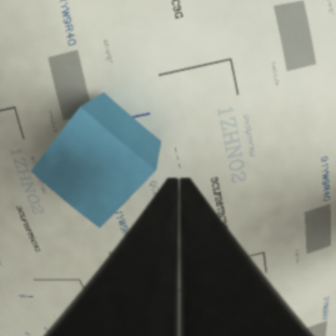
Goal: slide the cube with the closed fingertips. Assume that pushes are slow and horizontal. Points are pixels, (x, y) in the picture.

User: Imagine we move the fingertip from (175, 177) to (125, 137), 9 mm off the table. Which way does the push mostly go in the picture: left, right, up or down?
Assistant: left

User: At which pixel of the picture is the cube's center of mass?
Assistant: (100, 156)

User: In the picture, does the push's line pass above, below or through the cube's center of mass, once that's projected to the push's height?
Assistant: Above it

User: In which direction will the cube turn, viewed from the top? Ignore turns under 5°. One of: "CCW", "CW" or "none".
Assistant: CCW
